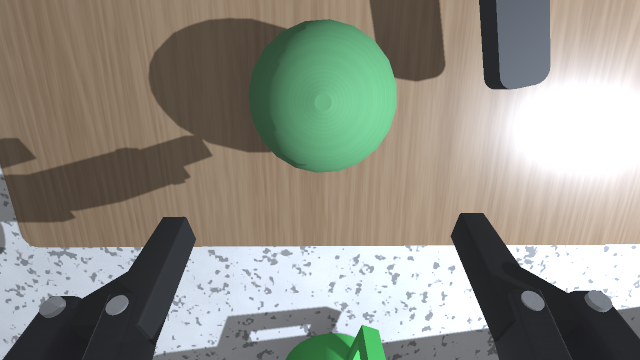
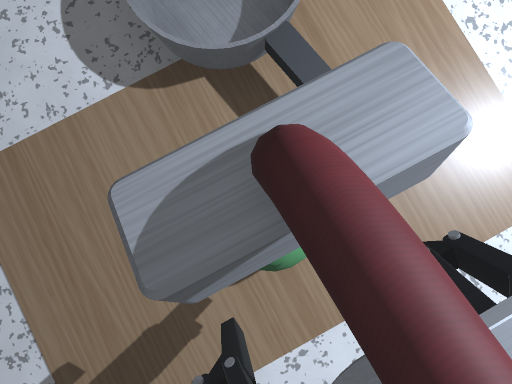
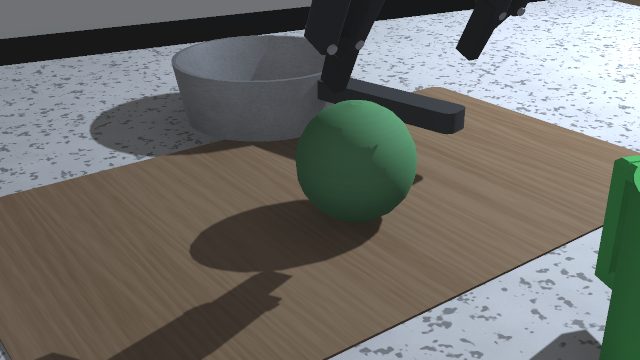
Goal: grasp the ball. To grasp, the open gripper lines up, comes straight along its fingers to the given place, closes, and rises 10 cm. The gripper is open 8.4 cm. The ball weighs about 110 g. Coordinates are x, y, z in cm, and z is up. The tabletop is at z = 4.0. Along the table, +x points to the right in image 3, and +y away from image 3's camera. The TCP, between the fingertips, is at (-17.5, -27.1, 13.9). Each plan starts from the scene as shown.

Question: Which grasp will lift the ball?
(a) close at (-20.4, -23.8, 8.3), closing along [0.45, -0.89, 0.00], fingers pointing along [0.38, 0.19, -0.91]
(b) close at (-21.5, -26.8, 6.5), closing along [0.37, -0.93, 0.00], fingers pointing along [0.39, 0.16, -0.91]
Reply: (a)

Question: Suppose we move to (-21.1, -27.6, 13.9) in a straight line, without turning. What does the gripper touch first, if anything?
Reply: Nothing

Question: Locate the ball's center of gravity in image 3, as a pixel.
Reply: (355, 161)
